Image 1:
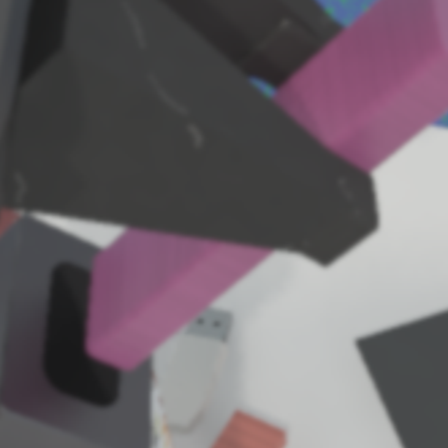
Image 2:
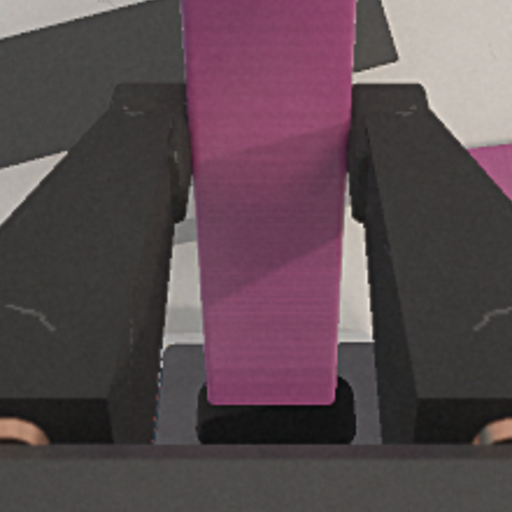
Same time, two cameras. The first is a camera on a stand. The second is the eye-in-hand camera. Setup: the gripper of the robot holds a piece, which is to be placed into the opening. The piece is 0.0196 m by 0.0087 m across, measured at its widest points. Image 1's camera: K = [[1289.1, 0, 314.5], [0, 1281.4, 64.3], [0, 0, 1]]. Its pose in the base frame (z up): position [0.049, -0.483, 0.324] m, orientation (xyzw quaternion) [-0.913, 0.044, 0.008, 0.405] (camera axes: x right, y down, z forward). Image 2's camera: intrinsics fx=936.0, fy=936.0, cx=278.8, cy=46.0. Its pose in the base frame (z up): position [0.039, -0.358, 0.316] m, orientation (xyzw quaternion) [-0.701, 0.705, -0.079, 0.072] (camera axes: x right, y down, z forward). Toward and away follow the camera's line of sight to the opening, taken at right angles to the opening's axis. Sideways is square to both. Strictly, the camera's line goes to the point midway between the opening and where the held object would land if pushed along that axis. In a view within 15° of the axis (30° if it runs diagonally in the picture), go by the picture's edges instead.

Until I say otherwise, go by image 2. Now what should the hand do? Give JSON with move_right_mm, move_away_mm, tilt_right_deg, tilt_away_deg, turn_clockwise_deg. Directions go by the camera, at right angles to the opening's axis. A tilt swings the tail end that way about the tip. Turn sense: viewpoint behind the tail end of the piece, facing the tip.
{"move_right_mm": 0.7, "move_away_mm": -1.1, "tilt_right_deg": 0, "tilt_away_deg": 0, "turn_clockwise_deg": -1}
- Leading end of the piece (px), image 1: (112, 311)
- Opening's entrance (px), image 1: (84, 332)
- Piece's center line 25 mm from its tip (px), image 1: (211, 226)
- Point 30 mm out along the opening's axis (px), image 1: (201, 231)
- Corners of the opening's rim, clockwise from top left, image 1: (52, 254), (124, 285), (118, 415), (39, 385)
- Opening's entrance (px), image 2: (276, 411)
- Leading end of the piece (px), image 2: (271, 381)
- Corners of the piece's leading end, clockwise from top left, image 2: (210, 358), (332, 358), (335, 406), (206, 406)
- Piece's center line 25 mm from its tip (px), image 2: (270, 270)
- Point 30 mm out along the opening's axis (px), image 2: (275, 281)
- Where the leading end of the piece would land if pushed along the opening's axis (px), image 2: (271, 405)
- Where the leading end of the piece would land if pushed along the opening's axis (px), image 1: (90, 331)
